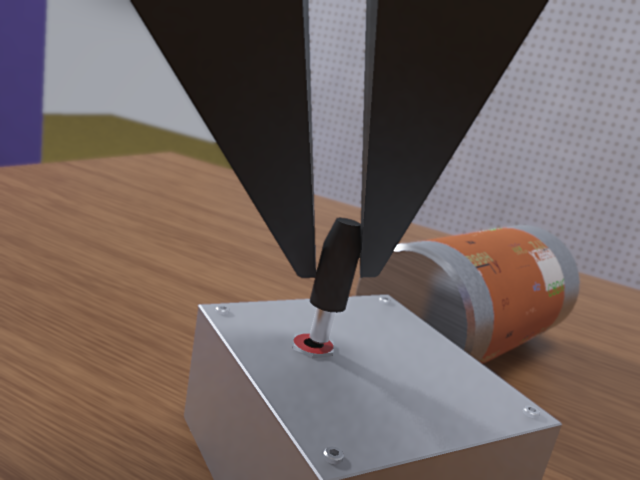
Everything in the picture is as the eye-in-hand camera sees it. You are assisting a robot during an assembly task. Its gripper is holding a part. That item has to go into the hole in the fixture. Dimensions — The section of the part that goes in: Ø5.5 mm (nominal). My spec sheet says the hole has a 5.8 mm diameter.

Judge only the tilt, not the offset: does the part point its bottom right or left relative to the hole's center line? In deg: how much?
Left, 2°
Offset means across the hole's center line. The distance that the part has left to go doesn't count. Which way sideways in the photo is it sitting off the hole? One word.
right
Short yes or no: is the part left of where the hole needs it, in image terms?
No
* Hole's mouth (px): (313, 343)
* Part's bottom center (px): (318, 340)
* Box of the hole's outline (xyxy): [303, 338, 323, 348]
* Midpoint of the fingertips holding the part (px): (337, 273)
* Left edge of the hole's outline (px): (303, 341)
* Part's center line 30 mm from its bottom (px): (344, 237)
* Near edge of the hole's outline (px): (312, 348)
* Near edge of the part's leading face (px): (317, 343)
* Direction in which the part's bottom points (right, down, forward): [-0.22, 0.93, 0.29]
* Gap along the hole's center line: 1.2 mm
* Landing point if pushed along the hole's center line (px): (317, 344)
